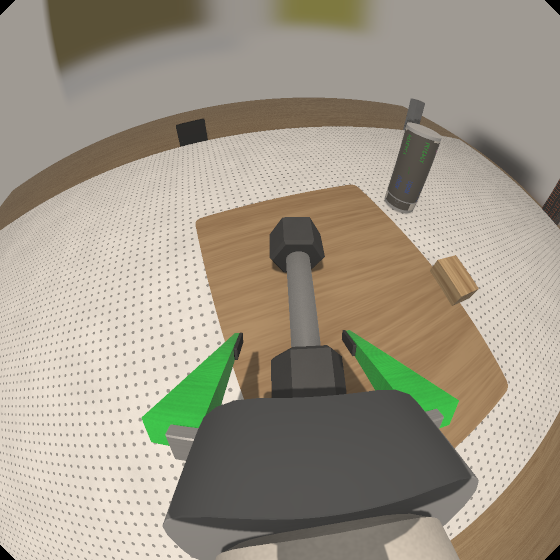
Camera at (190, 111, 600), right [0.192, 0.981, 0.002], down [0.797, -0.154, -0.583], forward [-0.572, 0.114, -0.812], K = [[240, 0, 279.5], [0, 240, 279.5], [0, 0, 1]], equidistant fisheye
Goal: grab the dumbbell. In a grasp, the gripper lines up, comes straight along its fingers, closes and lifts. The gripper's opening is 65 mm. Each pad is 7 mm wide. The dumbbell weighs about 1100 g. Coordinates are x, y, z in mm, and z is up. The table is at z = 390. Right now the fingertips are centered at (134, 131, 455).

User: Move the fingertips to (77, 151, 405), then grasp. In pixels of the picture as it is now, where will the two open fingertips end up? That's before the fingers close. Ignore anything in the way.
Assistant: (264, 298) and (331, 297)

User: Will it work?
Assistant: Yes.

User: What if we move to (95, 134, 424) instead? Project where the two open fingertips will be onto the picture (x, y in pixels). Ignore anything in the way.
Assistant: (245, 308) and (322, 307)

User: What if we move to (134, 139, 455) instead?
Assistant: (255, 335) and (352, 332)

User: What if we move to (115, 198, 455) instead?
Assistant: (333, 295) and (410, 293)

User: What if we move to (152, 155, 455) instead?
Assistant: (284, 357) and (382, 350)

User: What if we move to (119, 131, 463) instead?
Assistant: (238, 312) and (338, 310)

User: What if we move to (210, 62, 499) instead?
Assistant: (107, 463) and (247, 493)

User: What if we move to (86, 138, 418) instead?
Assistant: (250, 301) and (323, 300)

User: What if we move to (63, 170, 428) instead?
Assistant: (280, 269) and (349, 268)
